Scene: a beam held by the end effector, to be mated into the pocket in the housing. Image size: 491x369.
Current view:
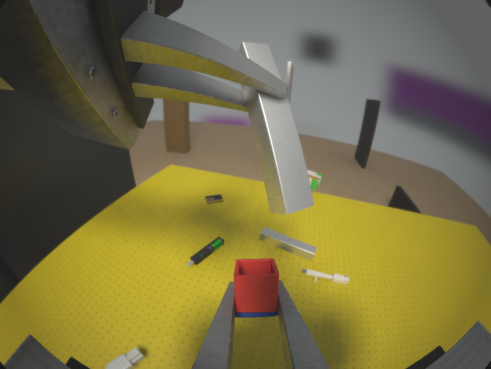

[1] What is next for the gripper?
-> Swing the beam's back end 11° right, pivoting on its tip. Turn it 19° clockwise, as seen from its back end. Move the beam 16.5 mm left and 3.0 mm away from the camera. Then guide it straight in.

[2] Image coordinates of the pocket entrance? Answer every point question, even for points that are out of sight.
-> (255, 266)

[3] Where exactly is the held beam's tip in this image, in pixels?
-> (291, 209)

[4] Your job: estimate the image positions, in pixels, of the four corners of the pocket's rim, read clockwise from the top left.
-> (239, 260), (270, 259), (274, 273), (238, 274)

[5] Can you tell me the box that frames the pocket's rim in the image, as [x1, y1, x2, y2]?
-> [238, 259, 274, 274]

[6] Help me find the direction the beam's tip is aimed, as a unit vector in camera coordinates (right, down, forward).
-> [0.21, 0.98, -0.02]

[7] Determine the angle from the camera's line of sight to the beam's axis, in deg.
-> 81

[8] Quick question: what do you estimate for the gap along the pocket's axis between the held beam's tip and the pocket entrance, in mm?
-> 28.8

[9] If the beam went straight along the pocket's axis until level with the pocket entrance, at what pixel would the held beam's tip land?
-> (290, 269)
